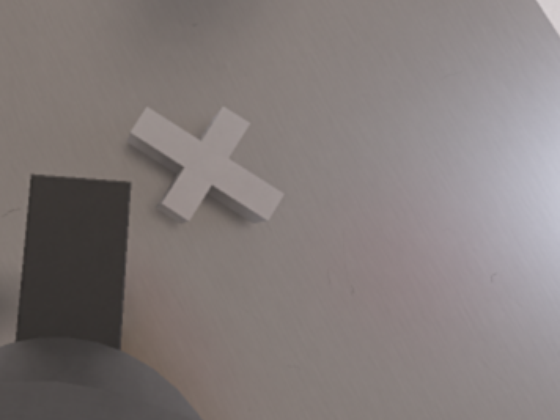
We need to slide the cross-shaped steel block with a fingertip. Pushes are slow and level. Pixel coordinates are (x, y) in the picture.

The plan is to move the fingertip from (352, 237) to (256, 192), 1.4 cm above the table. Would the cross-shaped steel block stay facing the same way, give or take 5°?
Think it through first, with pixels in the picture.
In the picture, it goes mostly left.
The center of mass is at (201, 166).
The push's line passes through the center of mass.
Pushing left, through the center of mass, slides it with almost no turn.
Answer: Yes
